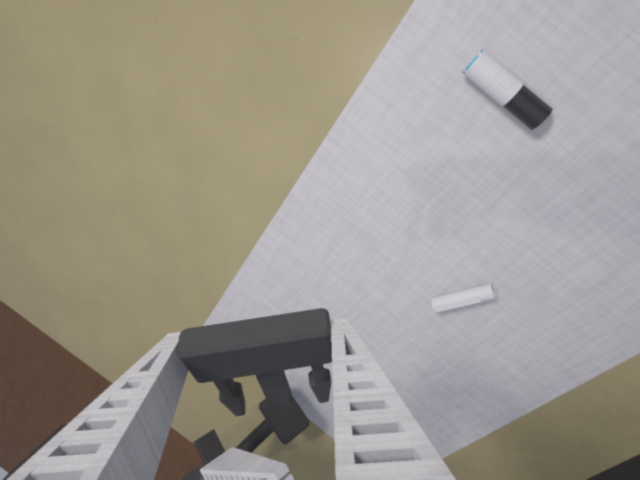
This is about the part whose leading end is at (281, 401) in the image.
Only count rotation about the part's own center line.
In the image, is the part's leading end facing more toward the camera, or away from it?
Away

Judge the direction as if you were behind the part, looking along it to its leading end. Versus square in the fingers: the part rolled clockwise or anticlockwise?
Anticlockwise
